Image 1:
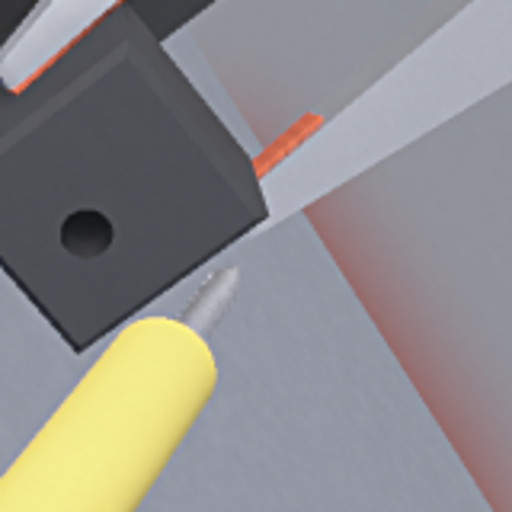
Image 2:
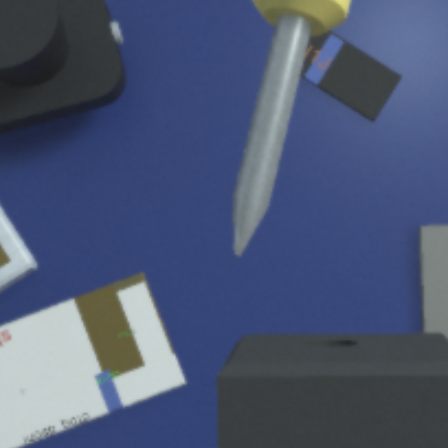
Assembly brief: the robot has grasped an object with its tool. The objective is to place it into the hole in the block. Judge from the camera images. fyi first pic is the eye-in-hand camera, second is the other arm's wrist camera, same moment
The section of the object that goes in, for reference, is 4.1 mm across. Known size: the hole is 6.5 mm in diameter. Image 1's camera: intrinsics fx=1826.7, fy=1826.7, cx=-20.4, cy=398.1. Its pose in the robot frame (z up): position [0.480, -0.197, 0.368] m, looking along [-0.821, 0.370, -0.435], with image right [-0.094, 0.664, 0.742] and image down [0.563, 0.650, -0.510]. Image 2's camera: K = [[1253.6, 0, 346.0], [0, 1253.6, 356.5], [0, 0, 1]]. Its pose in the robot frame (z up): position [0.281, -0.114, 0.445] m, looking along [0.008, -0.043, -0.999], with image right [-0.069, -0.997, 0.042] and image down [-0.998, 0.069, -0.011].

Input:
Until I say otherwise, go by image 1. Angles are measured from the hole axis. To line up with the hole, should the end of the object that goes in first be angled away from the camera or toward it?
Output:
toward
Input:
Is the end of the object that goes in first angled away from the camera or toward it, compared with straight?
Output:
away
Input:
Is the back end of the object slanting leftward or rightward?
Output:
It slants leftward.
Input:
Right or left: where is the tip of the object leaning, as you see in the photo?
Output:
right
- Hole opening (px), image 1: (86, 234)
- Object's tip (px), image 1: (236, 268)
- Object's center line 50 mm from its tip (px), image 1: (100, 453)
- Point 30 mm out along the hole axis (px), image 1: (94, 335)
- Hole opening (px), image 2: (332, 343)
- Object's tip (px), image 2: (237, 255)
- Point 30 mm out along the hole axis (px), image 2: (330, 95)
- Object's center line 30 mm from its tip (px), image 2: (298, 6)
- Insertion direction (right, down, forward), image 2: [0.01, 0.99, 0.13]
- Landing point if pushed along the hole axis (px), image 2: (239, 358)
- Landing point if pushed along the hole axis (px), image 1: (226, 232)
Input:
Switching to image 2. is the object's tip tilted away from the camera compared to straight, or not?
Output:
no
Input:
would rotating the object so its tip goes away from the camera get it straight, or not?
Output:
yes
